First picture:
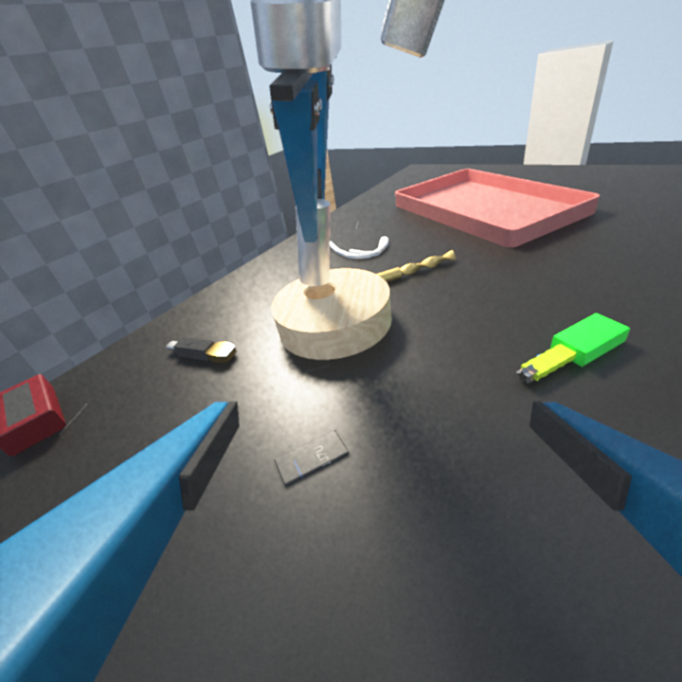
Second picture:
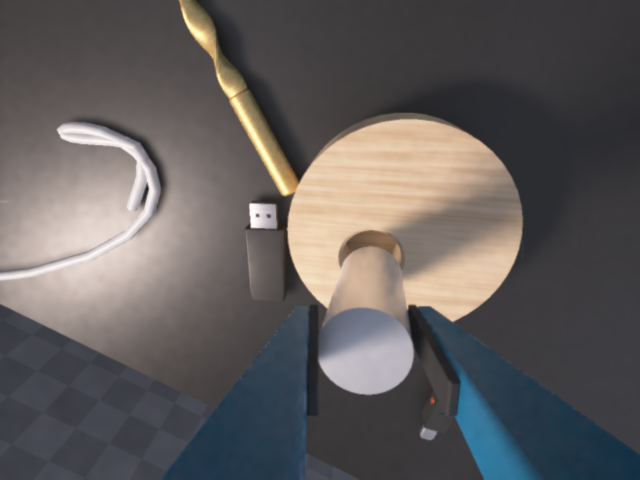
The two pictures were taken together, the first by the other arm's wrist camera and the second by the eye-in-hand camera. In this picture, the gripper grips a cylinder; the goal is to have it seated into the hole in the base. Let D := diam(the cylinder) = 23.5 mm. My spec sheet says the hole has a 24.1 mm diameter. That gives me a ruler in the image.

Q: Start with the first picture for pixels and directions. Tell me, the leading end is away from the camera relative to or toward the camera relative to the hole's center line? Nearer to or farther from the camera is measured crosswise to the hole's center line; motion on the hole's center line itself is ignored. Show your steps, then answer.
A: The first picture: leading end at [314, 279], hole at [319, 290]
The second picture: leading end at [370, 276], hole at [371, 258]
Let g be the gap along the axis, d the offset away from the first picture's camera, and s the offset to the right in the first picture
s ≈ -2.3 mm
In the first picture it looks 9.1 mm out along the axis: 0.88 g + 0.48 d = 9.1
In the second picture it looks -0.1 mm across the axis (right is positive): -0.98 d - 0.22 s = -0.1
Solving: g = 10.0 mm, d = 0.6 mm
Answer: Away
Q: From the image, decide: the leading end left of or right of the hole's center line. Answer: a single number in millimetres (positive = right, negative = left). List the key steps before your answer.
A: Leading end at [314, 279], hole at [319, 290]
Gap along the axis ≈ 10.0 mm
Pushed straight in, it lands at [316, 290]
Its miss has a component of 3.0 px left
Scale that way ≈ 1.28 px/mm
Offset = 3.0 / 1.28 = 2.3 mm
Answer: -2.3
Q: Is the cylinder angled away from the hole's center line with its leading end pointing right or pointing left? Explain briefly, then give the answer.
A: Leading end at [314, 279]
20 mm back along its center line: [313, 254]
If it were straight, that would be at [309, 254]
The difference has a component of 4.7 px right
At about 1.36 px/mm, that's 4.7 / 1.36 = 3.5 mm
Its tail end leans asin(3.5 / 20) = 10° that way, so its leading end points left
Answer: Left
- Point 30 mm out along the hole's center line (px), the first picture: [312, 254]
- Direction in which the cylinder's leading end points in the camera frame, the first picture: [-0.02, 0.81, 0.59]
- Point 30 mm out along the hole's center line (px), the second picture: [371, 298]
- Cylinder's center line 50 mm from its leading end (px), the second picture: [365, 338]
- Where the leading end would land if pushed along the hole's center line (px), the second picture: [370, 264]
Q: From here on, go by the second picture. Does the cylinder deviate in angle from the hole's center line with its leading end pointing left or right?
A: Right
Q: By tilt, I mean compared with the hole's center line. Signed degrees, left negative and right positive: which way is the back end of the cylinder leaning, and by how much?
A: -2°
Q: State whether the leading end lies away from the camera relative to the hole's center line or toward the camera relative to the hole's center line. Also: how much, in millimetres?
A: Away, 2.4 mm
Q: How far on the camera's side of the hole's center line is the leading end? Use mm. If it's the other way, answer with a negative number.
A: -2.4
